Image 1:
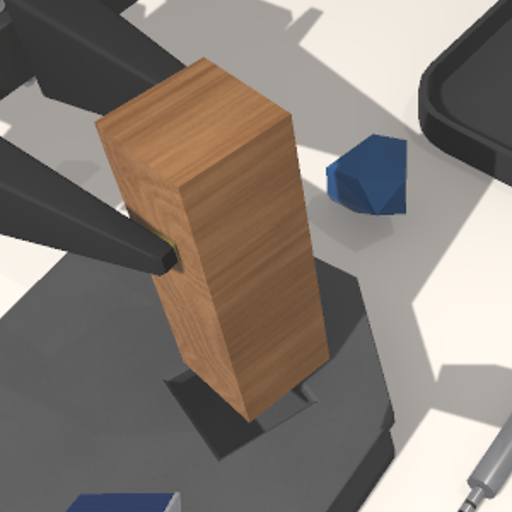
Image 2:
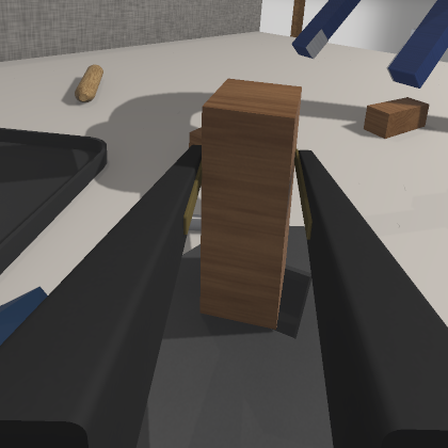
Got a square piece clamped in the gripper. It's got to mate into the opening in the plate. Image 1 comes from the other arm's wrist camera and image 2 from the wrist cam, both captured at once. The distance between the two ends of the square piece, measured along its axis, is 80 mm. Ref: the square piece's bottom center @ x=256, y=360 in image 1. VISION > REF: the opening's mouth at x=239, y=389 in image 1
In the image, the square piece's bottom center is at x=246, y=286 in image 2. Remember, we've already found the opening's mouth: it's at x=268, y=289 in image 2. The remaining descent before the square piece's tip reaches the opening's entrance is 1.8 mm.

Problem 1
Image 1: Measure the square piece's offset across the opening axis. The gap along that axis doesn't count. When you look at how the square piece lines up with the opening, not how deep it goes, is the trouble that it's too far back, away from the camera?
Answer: Yes

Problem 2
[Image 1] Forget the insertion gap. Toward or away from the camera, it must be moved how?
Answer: Toward the camera

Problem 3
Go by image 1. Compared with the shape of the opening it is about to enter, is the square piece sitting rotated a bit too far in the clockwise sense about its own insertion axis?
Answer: No

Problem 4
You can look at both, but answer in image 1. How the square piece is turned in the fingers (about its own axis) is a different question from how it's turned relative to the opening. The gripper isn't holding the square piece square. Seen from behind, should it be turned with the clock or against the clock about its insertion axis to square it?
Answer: It should be turned against the clock.

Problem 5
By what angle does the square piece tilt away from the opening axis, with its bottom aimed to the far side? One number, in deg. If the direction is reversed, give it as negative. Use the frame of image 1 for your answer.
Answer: -4
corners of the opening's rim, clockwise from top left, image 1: x=166, y=379, x=257, y=327, x=314, y=399, x=220, y=456
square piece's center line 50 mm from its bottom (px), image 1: x=220, y=226
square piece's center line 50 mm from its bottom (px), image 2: x=252, y=174
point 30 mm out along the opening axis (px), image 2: x=275, y=223
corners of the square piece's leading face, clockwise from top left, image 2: x=222, y=252, x=285, y=264, x=276, y=329, x=200, y=312
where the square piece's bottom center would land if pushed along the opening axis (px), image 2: x=245, y=290
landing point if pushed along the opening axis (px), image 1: x=257, y=363
